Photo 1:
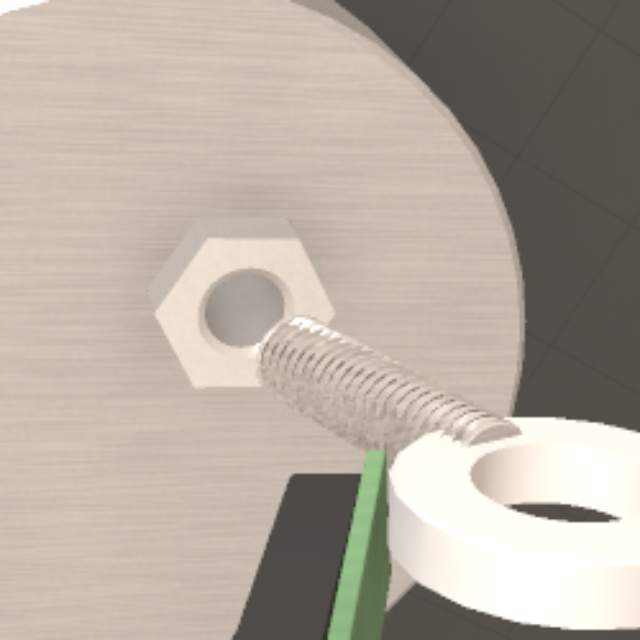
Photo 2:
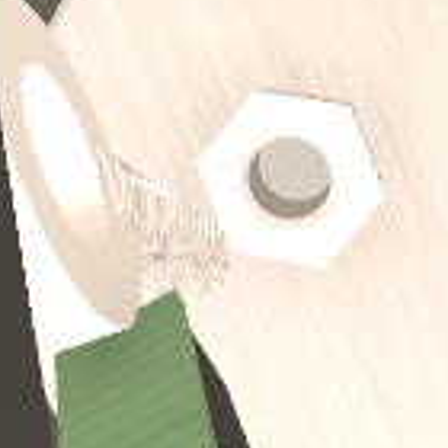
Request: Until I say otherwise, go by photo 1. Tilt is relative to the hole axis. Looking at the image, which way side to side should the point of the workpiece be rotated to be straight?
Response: Right
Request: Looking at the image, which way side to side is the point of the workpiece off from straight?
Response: Left
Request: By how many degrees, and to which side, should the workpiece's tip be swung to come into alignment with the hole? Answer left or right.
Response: 21 degrees, right
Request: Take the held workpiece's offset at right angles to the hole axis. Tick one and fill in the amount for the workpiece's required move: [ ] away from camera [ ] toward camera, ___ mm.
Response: Away from camera, 8.6 mm
